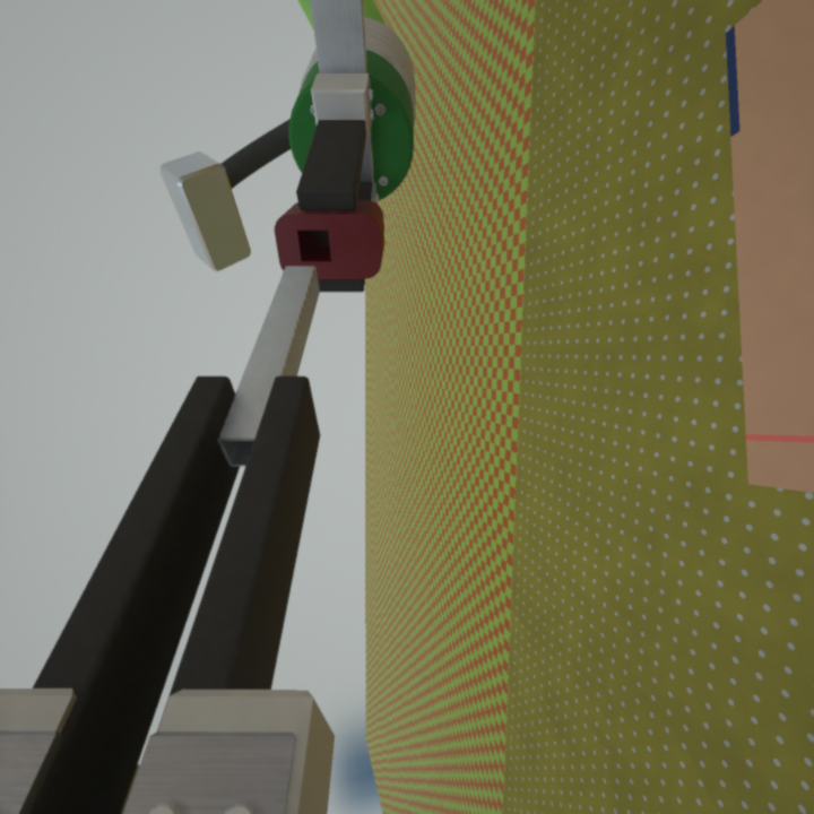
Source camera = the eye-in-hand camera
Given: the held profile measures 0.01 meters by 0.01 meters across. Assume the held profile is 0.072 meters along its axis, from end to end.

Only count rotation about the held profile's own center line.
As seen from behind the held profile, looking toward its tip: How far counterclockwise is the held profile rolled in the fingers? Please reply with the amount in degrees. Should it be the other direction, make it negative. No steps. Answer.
0
